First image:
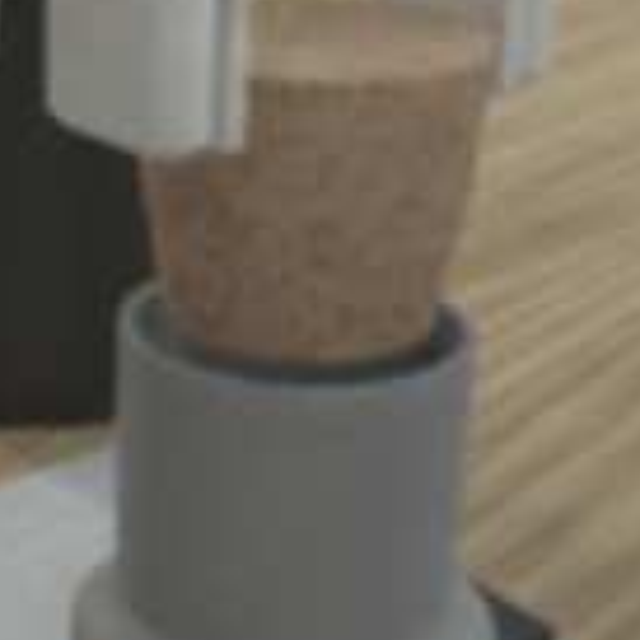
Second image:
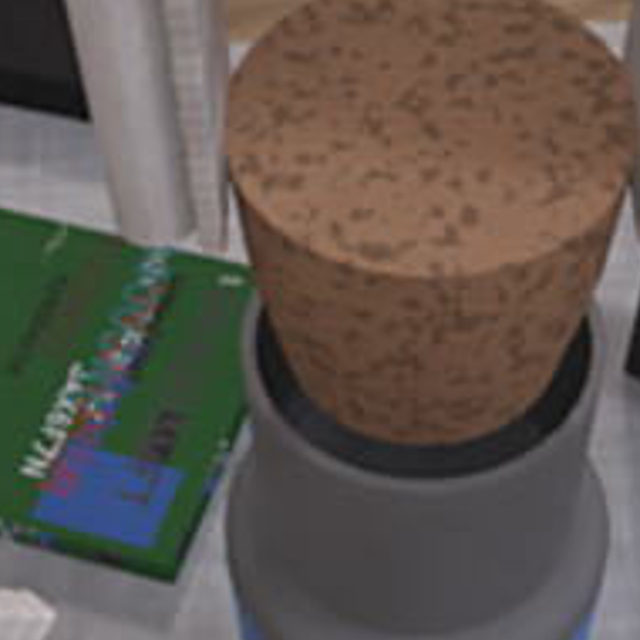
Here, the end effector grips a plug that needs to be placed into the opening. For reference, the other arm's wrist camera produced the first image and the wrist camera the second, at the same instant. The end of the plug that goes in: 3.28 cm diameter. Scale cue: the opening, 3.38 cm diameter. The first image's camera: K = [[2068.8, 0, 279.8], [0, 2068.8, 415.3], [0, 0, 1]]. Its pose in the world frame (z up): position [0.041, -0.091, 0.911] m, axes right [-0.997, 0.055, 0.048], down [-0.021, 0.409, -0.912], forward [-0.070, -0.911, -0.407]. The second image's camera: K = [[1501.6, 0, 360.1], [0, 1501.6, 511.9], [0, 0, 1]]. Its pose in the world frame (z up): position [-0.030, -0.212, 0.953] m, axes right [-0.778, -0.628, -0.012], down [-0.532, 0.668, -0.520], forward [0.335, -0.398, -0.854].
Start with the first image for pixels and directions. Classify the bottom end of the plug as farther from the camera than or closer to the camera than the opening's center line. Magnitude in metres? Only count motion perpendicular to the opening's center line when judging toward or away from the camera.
0.000 m

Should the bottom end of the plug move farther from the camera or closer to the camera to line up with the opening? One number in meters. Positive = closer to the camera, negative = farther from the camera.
0.000
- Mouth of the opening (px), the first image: [299, 322]
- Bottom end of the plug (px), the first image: [299, 309]
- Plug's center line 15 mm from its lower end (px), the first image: [307, 168]
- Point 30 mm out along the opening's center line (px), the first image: [315, 31]
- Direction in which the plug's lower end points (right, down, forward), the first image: [-0.05, 0.91, 0.41]
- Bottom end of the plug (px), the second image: [422, 330]
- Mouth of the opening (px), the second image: [423, 338]
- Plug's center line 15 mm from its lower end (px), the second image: [426, 226]
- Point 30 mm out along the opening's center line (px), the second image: [431, 113]
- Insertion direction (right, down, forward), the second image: [0.01, 0.52, 0.85]
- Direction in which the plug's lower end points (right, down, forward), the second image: [0.01, 0.52, 0.85]
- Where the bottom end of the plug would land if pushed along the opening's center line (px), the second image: [422, 338]
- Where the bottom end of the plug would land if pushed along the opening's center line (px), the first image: [299, 322]
